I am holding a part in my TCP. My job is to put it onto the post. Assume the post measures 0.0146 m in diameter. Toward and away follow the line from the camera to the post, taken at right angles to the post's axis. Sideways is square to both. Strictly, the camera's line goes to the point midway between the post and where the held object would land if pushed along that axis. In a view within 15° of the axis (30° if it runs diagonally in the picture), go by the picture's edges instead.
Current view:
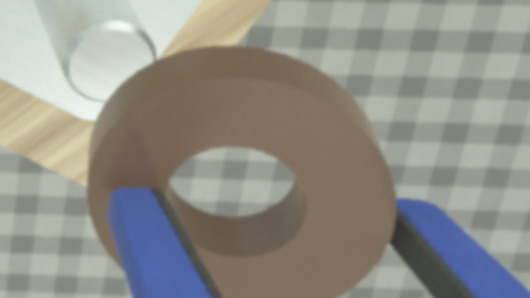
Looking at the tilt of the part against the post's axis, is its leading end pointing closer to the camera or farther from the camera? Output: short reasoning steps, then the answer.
Leading end at [229, 164]
10 mm back along its center line: [235, 206]
If it were straight, that would be at [255, 209]
The difference has a component of 8.4 px closer to the camera
At about 6.47 px/mm, that's 8.4 / 6.47 = 1.3 mm
Its tail end leans asin(1.3 / 10) = 7° that way, so its leading end points farther from the camera
Answer: Farther

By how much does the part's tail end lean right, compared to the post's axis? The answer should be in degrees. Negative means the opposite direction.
-12

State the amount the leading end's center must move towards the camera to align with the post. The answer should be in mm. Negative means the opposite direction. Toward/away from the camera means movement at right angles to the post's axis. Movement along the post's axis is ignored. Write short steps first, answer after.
Leading end at [229, 164], post at [111, 65]
Gap along the axis ≈ 25.6 mm
Pushed straight on, it lands at [173, 70]
Its miss has a component of 30.6 px farther from the camera
Scale that way ≈ 5.57 px/mm
Offset = 30.6 / 5.57 = 5.5 mm
Answer: +5.5

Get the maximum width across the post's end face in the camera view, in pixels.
84

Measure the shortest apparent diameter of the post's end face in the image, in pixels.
70

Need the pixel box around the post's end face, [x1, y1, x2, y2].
[69, 29, 152, 100]

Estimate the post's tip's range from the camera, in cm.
19.3 cm
